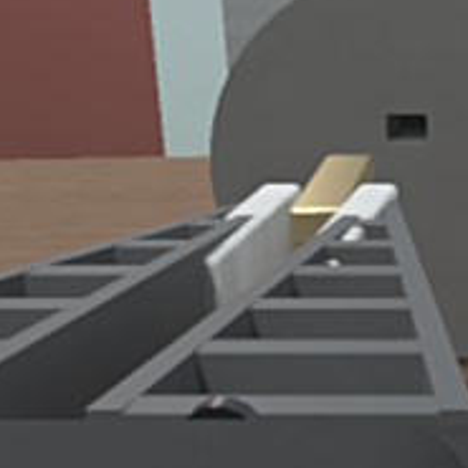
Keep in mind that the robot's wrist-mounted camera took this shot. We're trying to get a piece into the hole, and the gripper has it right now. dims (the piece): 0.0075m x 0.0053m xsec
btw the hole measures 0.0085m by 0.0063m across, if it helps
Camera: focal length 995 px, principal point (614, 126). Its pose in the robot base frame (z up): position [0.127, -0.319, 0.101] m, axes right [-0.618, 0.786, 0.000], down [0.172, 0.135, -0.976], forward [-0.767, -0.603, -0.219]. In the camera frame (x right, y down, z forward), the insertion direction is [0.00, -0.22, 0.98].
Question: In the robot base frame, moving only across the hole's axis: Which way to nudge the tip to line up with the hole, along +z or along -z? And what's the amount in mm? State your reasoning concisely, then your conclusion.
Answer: Move right ≈ 0.1 mm, along [-0.62, 0.79, 0.00]
Move down in the image ≈ 3.1 mm, along [0.00, 0.00, -1.00]
z: 0.1 × 0.0 + 3.1 × -1.0 = -3.1 mm
Final answer: 3.1 mm -z
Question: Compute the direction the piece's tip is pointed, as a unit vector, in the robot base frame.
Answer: [-0.71, -0.70, 0.00]
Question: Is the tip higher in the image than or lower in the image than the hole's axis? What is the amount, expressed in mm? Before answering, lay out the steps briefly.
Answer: Tip at (350, 170), hole at (407, 128)
Gap along the axis ≈ 44.8 mm
Pushed straight in, it lands at (405, 114)
Its miss has a component of 14.4 px up in the image
Scale that way ≈ 4.67 px/mm
Offset = 14.4 / 4.67 = 3.1 mm
Final answer: 3.1 mm higher
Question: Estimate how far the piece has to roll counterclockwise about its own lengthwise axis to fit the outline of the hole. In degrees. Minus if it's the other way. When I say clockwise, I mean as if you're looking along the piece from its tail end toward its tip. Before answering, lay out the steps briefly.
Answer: Across its tip, its midline runs from (329, 171) to (370, 169)
Matched to the hole, that would run from (329, 171) to (370, 169)
So it's rolled about 0°
Final answer: 0
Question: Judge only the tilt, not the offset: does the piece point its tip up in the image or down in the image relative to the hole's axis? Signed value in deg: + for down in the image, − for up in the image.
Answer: 0
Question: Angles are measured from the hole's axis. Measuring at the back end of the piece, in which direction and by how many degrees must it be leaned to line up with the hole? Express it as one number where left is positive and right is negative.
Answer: +6°
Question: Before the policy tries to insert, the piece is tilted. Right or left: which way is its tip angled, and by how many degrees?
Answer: Left, 6 degrees
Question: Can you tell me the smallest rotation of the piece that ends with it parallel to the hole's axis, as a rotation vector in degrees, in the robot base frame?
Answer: [0, 0, -6]
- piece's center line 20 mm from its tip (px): (329, 205)
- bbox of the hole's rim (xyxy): [386, 114, 427, 143]
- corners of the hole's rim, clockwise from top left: (386, 114), (426, 114), (427, 143), (387, 143)
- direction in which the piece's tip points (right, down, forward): [-0.11, -0.21, 0.97]
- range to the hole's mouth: 21.3 cm
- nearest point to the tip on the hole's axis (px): (352, 188)
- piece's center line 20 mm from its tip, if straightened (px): (314, 206)
